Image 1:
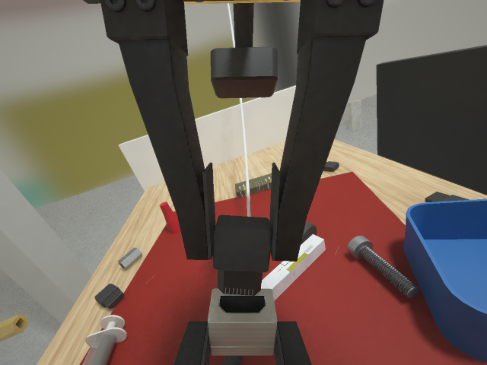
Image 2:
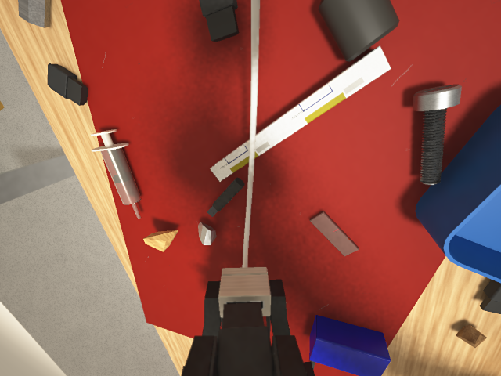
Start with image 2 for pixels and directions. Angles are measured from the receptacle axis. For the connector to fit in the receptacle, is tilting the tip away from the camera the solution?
No
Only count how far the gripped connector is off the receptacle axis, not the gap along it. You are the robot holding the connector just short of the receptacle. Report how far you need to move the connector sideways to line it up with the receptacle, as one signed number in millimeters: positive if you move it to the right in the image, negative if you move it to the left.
+2 mm
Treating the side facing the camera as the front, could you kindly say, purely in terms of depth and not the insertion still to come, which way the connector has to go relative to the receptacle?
Toward the back
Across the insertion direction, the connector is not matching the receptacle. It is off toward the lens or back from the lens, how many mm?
Toward the lens, 5 mm.
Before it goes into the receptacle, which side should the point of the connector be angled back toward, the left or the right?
It should be angled back toward the right.
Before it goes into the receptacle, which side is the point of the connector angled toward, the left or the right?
It's angled toward the left.
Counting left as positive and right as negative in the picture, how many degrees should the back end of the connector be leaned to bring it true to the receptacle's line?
3°
